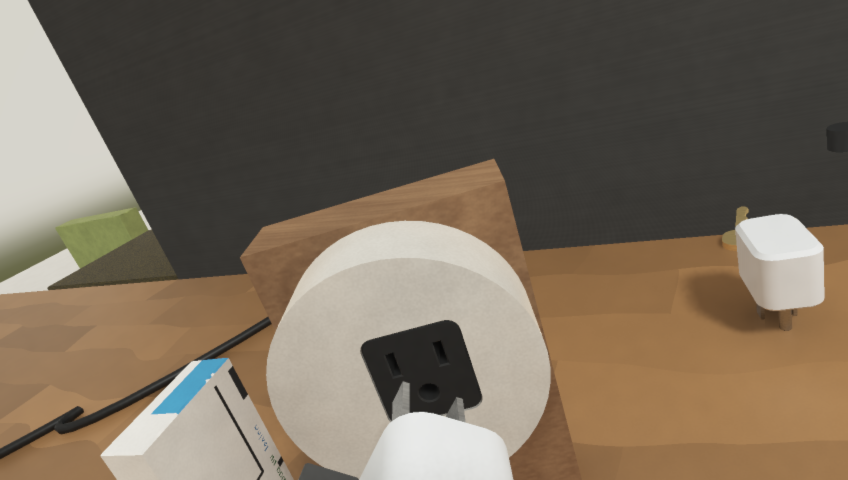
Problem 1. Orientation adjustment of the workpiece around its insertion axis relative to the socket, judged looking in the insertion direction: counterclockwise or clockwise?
counterclockwise
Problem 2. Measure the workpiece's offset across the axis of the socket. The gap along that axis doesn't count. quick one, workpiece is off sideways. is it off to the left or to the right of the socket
to the left
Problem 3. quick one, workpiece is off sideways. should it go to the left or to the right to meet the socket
to the right
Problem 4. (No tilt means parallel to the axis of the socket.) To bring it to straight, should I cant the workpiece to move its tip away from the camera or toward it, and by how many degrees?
Tip away from the camera, 4°
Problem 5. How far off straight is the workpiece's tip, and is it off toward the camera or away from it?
4°, toward the camera
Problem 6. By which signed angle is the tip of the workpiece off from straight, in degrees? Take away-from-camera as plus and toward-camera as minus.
-4°
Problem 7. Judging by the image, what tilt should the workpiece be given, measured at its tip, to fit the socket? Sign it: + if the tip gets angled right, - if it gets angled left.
2°
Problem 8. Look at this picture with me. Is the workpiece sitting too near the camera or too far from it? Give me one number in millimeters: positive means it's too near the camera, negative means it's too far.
+3 mm
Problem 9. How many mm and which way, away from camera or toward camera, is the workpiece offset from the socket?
3 mm toward the camera.
